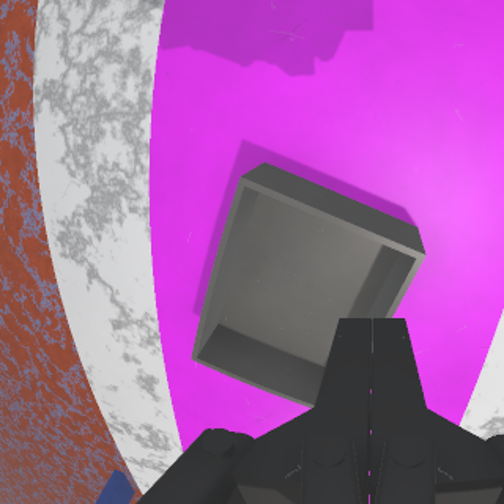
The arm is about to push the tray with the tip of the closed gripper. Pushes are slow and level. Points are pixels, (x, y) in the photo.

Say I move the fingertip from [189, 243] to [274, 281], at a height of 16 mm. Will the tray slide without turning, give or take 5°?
Yes.
